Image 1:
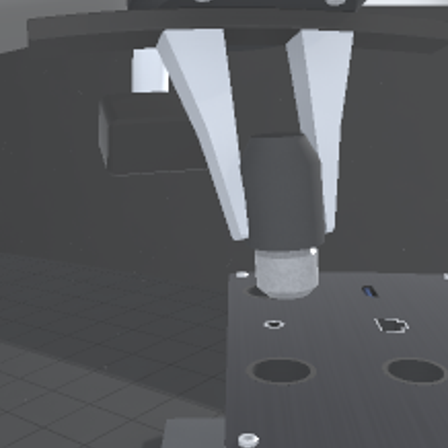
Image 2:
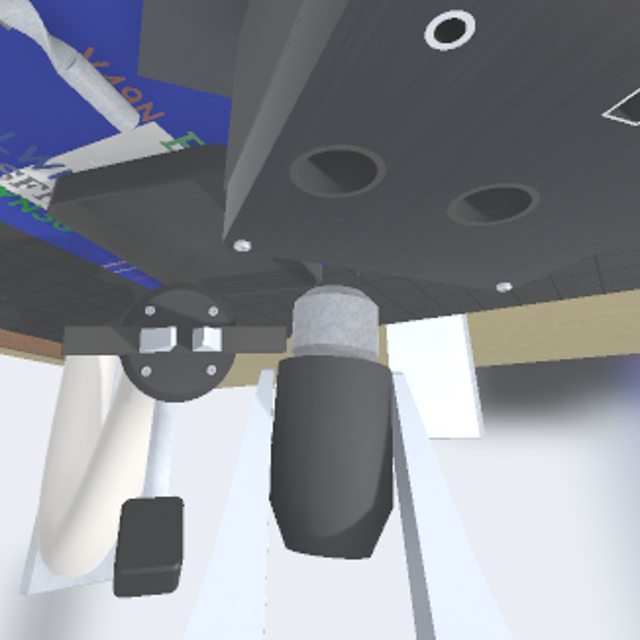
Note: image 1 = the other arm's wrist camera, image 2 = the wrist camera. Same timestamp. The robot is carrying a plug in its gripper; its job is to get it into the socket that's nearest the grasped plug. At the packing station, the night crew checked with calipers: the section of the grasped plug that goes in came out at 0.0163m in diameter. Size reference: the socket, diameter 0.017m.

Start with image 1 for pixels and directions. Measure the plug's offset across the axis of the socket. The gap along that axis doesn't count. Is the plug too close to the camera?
Yes.

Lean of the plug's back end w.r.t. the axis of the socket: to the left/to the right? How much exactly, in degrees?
left, 3 deg

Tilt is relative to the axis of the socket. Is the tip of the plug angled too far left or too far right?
Too far right

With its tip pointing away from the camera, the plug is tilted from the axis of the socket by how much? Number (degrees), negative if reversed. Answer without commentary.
1

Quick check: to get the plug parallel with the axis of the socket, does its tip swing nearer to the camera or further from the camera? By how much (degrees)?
nearer, 1 deg
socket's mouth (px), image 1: (281, 370)
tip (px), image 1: (288, 292)
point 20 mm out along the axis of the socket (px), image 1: (281, 304)
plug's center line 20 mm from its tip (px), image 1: (283, 219)
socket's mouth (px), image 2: (337, 173)
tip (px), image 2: (336, 295)
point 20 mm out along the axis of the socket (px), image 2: (339, 260)
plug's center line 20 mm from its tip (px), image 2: (332, 402)
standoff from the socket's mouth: 25.1 mm
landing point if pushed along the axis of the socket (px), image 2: (333, 187)
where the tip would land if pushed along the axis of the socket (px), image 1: (287, 378)
